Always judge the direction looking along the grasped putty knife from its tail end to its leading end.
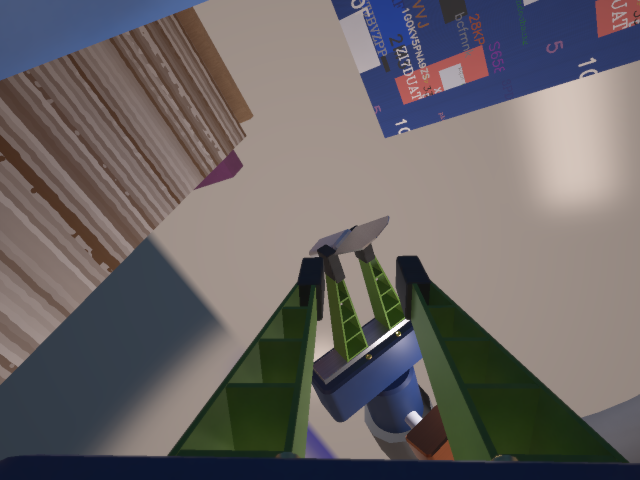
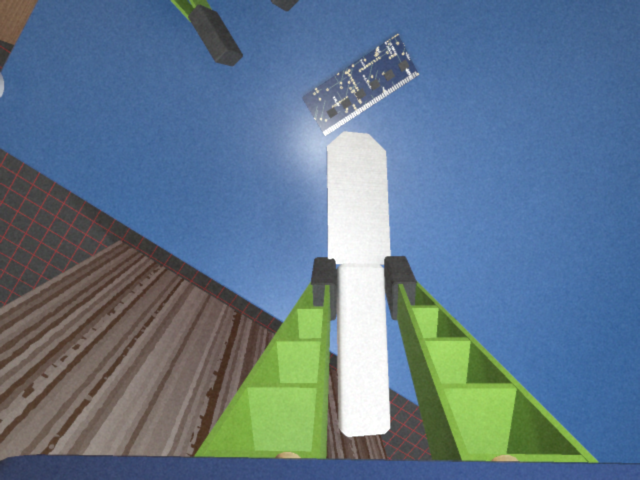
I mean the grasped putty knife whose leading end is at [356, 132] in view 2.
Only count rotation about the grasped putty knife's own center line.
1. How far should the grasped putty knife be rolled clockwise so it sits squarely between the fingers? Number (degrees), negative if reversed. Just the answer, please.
-16.8
